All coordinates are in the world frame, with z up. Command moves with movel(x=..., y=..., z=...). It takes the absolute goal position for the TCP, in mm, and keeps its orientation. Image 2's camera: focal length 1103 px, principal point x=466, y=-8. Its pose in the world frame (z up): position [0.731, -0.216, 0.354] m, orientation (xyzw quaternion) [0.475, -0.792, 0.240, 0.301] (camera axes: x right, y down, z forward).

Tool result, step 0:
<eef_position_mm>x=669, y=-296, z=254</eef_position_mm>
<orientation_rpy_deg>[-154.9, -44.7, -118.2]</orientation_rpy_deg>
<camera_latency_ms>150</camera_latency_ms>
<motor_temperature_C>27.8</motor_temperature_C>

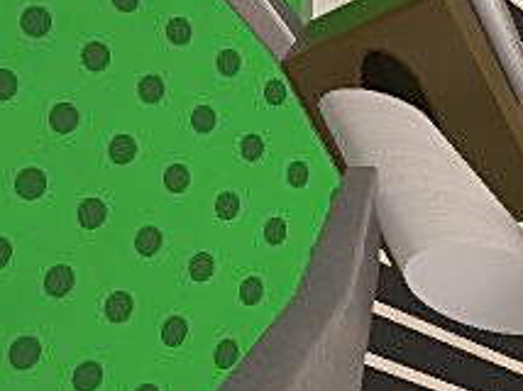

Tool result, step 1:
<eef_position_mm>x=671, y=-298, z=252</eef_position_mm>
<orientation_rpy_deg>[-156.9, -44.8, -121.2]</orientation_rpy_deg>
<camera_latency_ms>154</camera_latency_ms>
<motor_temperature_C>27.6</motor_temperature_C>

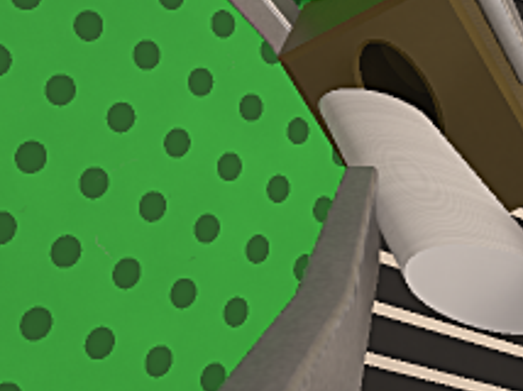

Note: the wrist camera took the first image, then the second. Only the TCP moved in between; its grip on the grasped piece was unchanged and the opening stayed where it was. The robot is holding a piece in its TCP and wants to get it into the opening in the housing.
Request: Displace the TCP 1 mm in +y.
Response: movel(x=671, y=-297, z=252)
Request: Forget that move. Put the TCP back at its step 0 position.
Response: movel(x=669, y=-296, z=254)
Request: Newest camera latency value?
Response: 154 ms
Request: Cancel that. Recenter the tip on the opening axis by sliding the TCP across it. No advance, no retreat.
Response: movel(x=671, y=-300, z=255)
